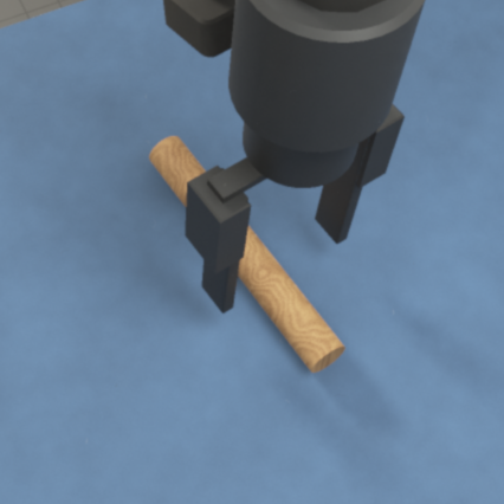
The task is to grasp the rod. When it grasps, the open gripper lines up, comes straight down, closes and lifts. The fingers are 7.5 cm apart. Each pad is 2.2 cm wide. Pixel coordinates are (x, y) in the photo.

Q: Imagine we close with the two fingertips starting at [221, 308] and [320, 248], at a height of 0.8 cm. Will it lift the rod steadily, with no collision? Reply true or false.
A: true
